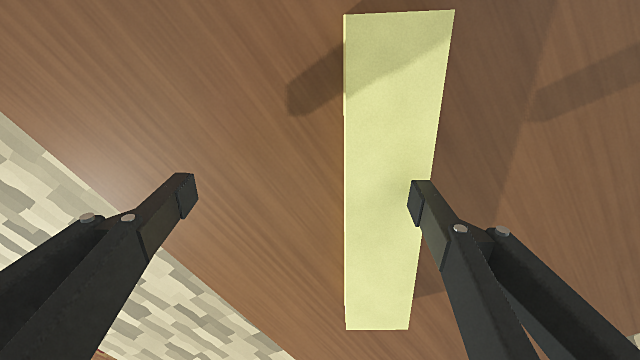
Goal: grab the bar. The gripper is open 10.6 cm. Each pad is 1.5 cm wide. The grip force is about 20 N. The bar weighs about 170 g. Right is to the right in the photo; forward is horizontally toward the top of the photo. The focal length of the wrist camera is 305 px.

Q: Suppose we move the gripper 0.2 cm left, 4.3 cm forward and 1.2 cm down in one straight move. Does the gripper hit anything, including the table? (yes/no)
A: yes

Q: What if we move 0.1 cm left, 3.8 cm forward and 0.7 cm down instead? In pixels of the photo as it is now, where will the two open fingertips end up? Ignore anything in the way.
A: (184, 107) and (414, 114)

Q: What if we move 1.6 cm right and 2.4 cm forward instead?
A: (220, 141) and (450, 148)

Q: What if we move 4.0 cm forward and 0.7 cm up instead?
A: (171, 110) and (426, 118)

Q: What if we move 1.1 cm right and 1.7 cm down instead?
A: (228, 171) and (421, 177)

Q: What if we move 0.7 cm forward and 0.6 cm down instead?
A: (198, 169) and (407, 175)

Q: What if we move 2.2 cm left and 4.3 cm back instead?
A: (172, 251) and (359, 257)

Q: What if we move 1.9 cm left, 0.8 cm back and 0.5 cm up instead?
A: (157, 205) and (369, 212)
